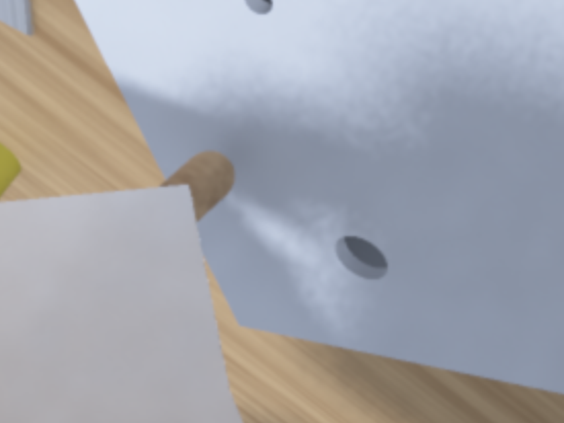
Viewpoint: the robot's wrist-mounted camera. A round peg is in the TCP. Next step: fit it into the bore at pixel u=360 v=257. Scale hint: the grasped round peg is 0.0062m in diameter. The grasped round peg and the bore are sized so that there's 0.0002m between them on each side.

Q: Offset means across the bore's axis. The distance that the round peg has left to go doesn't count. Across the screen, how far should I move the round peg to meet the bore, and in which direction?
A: 19.4 mm to the right
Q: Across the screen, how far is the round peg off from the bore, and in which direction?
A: 19.4 mm to the left
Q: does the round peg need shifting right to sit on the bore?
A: yes
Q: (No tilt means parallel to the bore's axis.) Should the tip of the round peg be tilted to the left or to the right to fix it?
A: The tip should be tilted to the left.
